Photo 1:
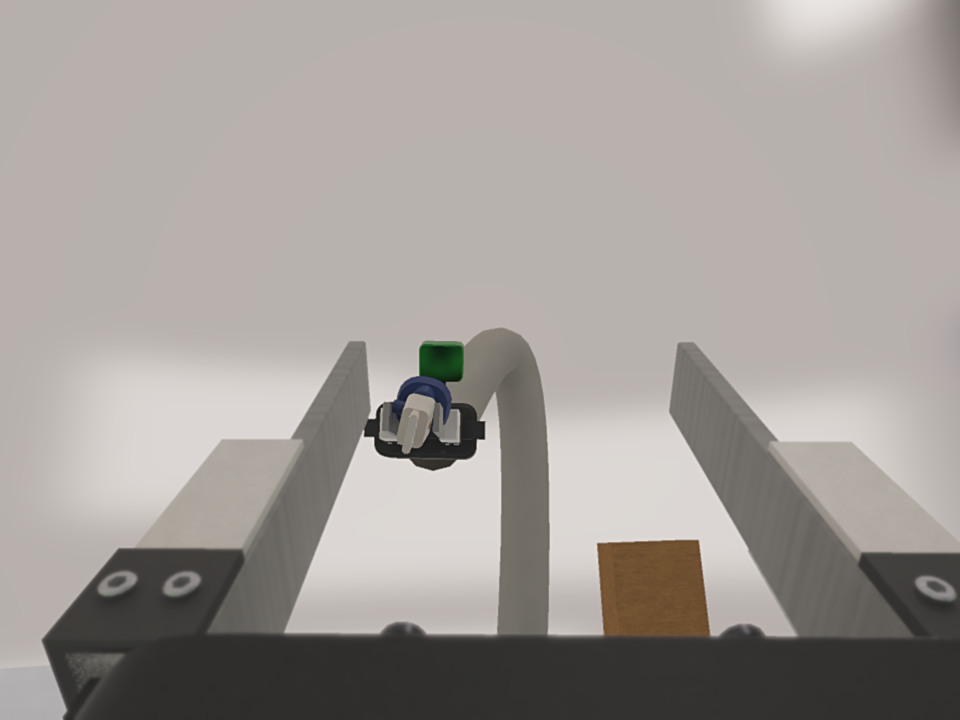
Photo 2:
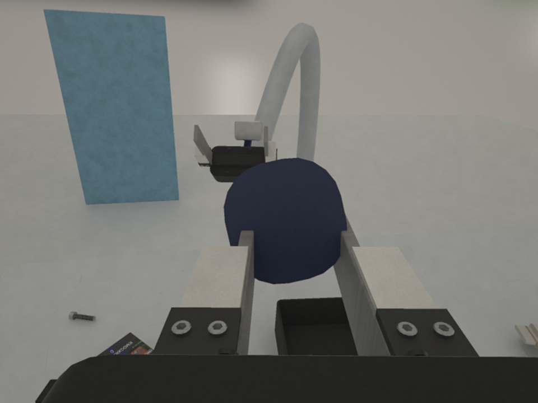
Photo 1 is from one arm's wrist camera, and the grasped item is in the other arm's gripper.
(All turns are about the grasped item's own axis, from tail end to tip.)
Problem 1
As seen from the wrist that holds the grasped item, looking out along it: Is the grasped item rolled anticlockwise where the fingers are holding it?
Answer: yes
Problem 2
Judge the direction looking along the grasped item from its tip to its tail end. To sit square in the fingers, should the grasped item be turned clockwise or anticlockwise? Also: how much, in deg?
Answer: anticlockwise, 13 degrees
